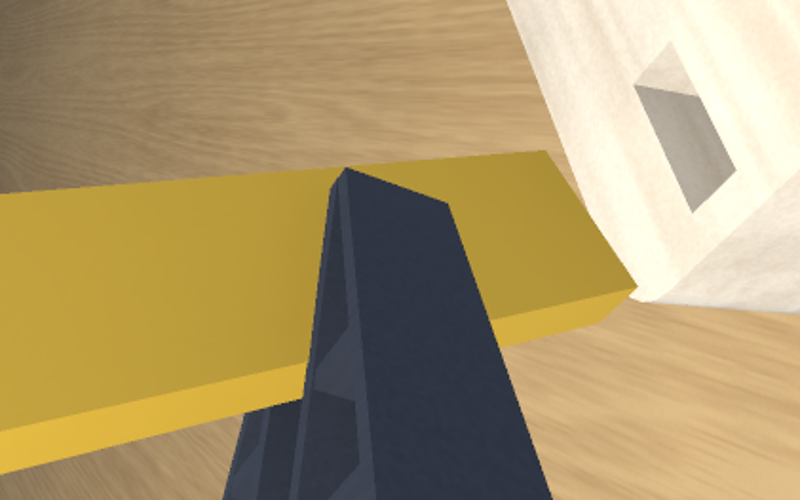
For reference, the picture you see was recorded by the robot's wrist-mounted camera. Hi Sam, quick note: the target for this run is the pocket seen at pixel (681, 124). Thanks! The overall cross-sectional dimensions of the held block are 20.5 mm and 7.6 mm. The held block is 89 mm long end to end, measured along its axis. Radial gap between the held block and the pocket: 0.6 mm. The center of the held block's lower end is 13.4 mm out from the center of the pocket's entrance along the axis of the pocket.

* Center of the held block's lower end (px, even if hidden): (575, 234)
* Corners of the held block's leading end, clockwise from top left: (549, 158), (634, 284), (603, 313), (521, 188)
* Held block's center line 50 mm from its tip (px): (239, 289)
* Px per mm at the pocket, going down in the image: 7.9
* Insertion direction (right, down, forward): [0.88, 0.14, 0.45]
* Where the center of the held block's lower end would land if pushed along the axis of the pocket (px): (660, 243)
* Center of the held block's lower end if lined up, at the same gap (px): (597, 110)
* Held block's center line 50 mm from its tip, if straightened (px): (182, 191)
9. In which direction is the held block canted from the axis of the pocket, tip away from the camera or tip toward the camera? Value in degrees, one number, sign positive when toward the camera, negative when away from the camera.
-15.9
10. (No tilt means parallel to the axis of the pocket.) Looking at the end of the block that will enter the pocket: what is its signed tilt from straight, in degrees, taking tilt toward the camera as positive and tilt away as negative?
-15.9°
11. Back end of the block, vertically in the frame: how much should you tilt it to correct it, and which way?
8.6°, up
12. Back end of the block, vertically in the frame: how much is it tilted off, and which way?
8.6°, down
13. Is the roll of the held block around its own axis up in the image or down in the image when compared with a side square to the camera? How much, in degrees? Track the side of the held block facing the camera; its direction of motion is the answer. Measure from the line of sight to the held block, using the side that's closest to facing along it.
Up, 29.1°
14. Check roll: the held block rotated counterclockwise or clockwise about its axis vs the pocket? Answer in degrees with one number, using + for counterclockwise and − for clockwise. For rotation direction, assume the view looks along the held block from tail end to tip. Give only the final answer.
1.3
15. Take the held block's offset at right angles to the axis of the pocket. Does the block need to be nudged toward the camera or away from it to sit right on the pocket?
Toward it
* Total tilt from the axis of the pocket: 18.0°
